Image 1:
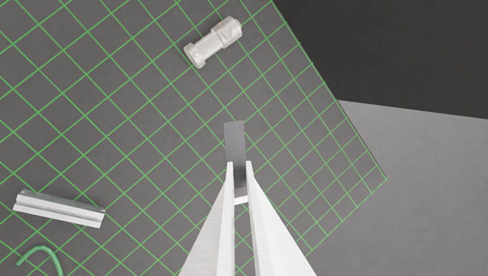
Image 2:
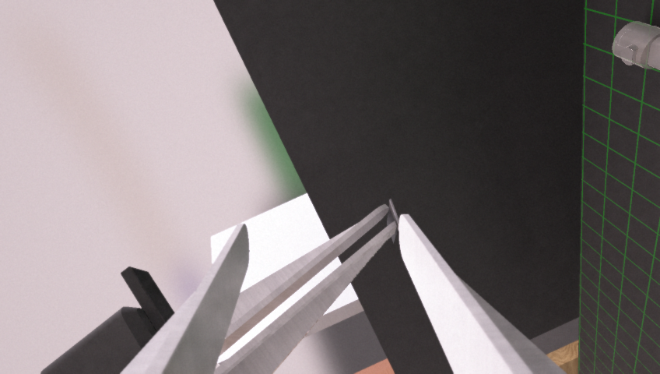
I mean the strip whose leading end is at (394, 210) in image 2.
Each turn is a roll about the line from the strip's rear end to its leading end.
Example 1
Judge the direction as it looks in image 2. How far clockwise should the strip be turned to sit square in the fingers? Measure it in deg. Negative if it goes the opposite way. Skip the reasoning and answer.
-22.3

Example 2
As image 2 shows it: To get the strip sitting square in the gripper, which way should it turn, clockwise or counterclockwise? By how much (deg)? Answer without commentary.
22.3° counterclockwise
